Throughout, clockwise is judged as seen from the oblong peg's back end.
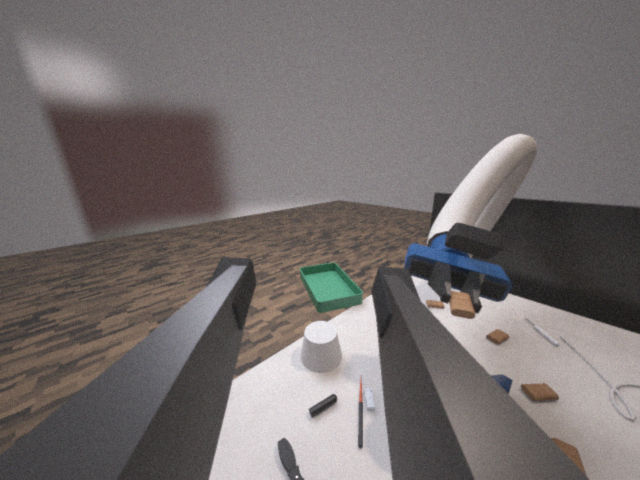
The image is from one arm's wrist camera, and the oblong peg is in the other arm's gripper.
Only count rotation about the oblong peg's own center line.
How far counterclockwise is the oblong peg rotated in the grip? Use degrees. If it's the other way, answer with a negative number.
-11
